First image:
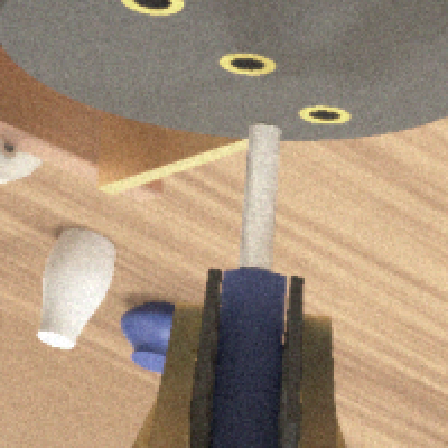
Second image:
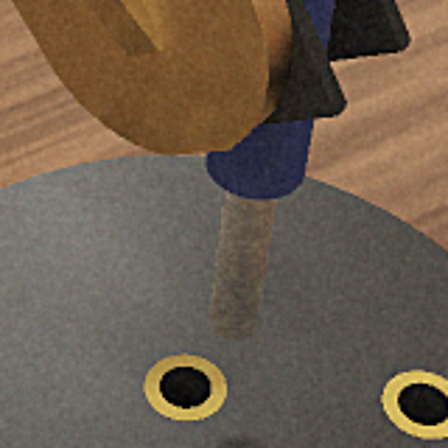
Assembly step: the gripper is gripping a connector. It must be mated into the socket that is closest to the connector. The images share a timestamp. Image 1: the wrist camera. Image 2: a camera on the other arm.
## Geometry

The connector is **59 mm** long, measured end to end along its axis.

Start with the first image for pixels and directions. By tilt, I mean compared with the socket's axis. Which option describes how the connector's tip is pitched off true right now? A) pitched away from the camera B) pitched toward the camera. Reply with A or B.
B
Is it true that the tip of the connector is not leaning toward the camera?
No
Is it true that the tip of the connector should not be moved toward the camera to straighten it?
Yes
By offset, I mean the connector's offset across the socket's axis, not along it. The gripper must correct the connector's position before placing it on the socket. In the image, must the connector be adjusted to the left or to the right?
To the left
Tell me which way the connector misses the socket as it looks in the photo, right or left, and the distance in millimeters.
Right, 3 millimeters
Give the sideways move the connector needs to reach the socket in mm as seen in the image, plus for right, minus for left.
-3 mm
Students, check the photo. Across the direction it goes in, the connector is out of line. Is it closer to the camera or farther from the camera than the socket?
Farther
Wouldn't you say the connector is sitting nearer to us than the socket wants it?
No
